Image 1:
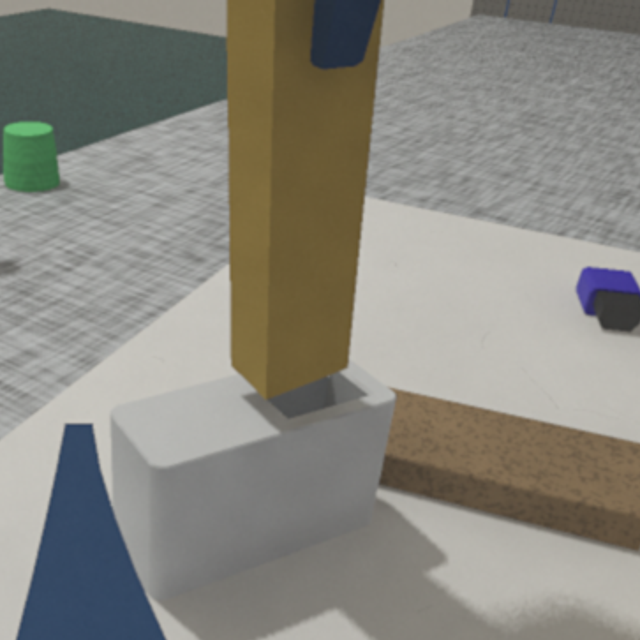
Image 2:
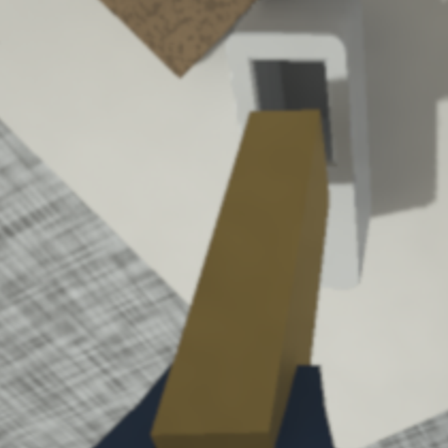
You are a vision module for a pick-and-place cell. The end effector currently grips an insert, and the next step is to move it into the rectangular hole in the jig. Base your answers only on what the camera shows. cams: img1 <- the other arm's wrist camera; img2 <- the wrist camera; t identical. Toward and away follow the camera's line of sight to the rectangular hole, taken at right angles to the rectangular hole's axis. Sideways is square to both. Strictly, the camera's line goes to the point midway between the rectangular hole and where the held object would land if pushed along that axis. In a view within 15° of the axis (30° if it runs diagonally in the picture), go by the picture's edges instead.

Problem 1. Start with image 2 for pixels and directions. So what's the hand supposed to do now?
Tilt the insert's tail end 5 deg to the left and 4 deg nearer to the camera, pivoting on its tip. Move the insert 3.7 mm to the left and 7.8 mm nearer to the camera. Then slide it straight in.

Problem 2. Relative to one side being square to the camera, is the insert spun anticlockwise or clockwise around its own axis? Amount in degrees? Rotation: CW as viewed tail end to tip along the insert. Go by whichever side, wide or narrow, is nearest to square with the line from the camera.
18 deg anticlockwise

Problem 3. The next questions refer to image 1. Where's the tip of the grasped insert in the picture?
(288, 366)

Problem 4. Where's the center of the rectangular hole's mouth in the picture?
(310, 387)

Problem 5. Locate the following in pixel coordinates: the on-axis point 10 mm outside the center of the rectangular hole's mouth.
(314, 358)

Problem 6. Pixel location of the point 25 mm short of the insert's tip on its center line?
(292, 289)

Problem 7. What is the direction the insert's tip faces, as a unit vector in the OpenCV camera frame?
[0.05, 0.77, 0.64]

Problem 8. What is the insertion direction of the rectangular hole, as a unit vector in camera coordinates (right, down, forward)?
[-0.02, 0.82, 0.57]

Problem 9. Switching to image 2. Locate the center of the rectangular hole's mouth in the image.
(294, 114)

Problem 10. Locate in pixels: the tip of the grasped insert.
(291, 157)

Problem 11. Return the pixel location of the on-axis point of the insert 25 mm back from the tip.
(281, 208)

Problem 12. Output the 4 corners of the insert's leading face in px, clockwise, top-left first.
(249, 111), (319, 110), (330, 199), (266, 200)

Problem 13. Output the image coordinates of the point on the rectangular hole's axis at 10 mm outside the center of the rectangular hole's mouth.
(288, 127)

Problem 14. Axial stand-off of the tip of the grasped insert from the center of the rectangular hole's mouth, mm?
9.2 mm

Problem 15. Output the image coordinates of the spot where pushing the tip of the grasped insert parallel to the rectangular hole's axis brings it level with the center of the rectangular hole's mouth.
(297, 144)

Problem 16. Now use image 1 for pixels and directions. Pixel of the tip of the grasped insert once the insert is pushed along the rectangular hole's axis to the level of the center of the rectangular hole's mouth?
(285, 394)

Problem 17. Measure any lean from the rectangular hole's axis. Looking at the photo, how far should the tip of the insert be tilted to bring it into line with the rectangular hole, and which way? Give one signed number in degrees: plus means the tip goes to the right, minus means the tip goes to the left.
-3°

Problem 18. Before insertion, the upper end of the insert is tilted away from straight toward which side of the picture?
Left
